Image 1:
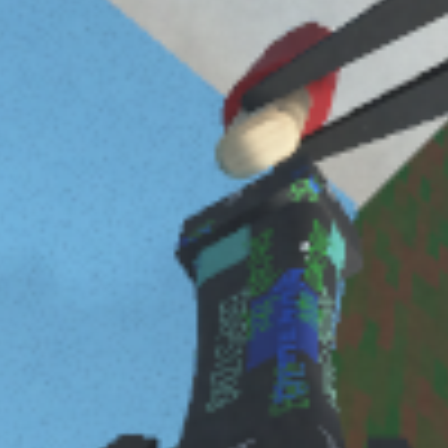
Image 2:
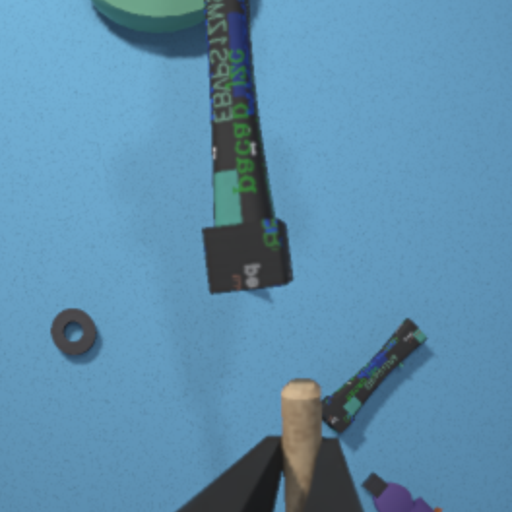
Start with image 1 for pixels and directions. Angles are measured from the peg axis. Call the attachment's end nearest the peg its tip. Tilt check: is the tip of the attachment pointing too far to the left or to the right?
left
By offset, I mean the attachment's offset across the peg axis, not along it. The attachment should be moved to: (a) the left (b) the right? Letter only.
a
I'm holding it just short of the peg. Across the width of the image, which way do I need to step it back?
To the left.
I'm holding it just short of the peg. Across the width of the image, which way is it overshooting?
To the right.
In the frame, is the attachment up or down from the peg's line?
It's down from the line in the frame.
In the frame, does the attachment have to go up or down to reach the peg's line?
It has to go up in the frame.
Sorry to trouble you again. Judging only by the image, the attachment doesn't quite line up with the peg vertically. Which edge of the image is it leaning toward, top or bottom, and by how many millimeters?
Bottom, 8 mm
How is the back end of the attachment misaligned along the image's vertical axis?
Tilted down
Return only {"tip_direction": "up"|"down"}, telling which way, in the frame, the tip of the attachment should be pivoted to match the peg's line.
{"tip_direction": "down"}
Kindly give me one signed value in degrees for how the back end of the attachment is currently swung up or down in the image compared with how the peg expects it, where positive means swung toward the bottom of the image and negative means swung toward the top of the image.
+6°
